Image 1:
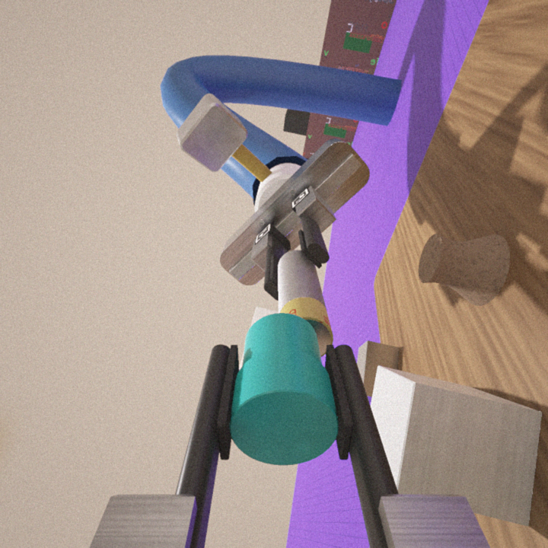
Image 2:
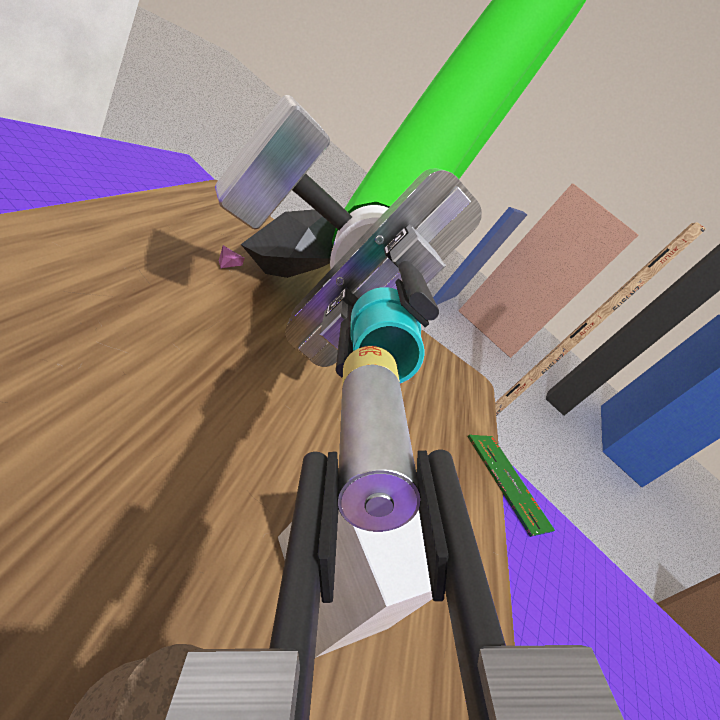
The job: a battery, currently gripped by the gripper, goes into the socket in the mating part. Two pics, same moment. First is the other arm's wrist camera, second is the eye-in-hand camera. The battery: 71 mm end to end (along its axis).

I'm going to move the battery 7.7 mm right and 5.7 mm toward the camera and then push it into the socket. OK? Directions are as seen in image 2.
Yes. It's already straight, so go ahead.
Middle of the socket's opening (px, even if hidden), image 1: (281, 342)
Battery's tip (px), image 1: (306, 340)
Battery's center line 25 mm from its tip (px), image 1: (301, 307)
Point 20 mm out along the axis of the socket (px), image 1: (280, 313)
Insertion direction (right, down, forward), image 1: [0.00, 0.45, -0.89]
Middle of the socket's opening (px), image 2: (388, 354)
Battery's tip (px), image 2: (370, 370)
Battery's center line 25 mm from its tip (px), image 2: (372, 404)
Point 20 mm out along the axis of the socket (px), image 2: (391, 379)
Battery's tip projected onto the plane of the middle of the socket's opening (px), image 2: (370, 369)
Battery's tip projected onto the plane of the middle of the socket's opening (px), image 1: (306, 341)
